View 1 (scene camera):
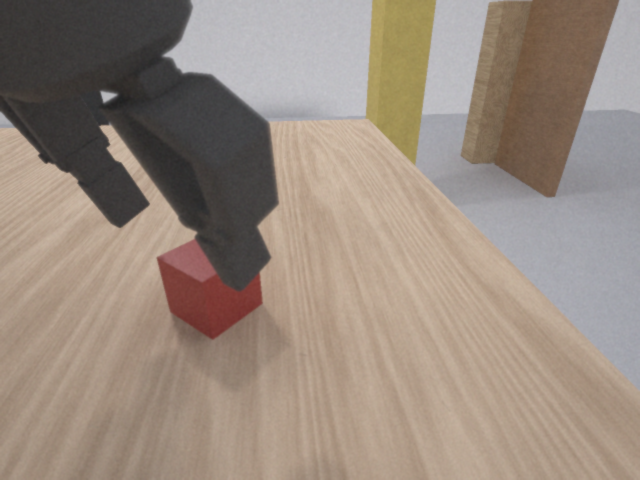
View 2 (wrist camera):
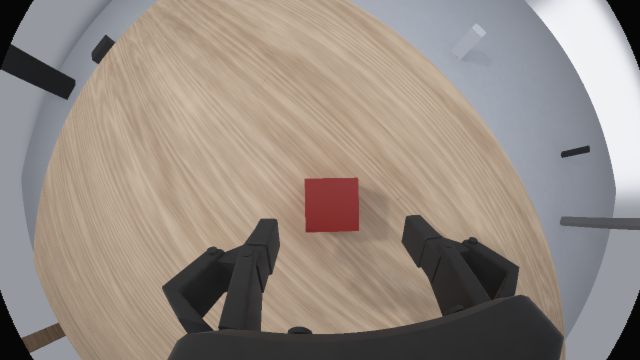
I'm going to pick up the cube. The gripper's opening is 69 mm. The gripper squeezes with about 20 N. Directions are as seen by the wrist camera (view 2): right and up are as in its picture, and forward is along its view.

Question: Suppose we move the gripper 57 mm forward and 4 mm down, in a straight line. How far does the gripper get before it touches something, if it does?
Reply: About 46 mm

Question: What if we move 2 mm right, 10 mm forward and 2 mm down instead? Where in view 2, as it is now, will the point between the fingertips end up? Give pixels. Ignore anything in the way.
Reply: [343, 231]

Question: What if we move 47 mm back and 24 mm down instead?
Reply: [354, 324]

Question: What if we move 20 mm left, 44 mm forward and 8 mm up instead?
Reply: [310, 207]

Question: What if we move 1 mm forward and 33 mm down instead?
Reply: [341, 286]

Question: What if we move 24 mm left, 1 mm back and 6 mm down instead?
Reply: [297, 244]

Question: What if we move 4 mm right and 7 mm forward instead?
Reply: [349, 229]

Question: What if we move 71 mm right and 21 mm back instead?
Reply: [475, 232]
